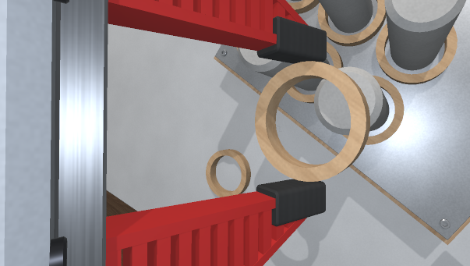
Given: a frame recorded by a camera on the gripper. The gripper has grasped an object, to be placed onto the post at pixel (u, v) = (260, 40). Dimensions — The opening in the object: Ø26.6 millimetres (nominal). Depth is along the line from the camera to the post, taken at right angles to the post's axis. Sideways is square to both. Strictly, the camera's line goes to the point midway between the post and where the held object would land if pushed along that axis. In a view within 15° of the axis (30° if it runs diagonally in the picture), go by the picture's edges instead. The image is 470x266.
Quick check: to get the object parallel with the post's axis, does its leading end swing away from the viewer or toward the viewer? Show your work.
If it were straight, the object would be seen about 17° from end-on
It's seen about 22° from end-on
Its back end leans 22 - 17 = 5° away from the viewer, so its leading end points toward the viewer
Answer: Away
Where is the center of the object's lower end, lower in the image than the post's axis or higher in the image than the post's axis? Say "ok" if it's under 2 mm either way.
Lower
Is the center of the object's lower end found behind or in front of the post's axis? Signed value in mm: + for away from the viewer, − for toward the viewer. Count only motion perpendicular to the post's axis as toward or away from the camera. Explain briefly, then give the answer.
Leading end at [313, 121], post at [260, 40]
Gap along the axis ≈ 2.6 mm
Pushed straight on, it lands at [315, 121]
Its miss has a component of 81.2 px toward the viewer
Scale that way ≈ 2.74 px/mm
Offset = 81.2 / 2.74 = 29.6 mm
Answer: -29.6
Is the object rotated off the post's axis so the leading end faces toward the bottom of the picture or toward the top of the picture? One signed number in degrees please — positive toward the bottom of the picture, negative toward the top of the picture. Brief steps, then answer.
Leading end at [313, 121]
10 mm back along its center line: [299, 121]
If it were straight, that would be at [302, 120]
The difference has a component of 1.5 px toward the bottom of the picture
At about 3.62 px/mm, that's 1.5 / 3.62 = 0.4 mm
Its back end leans asin(0.4 / 10) = 2° that way, so its leading end points toward the top of the picture
Answer: -2
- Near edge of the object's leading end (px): [365, 145]
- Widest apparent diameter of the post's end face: 51 px
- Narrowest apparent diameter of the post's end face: 43 px
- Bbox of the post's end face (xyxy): [239, 15, 283, 64]
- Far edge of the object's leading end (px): [269, 100]
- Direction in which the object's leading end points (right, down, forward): [0.45, 0.01, 0.90]
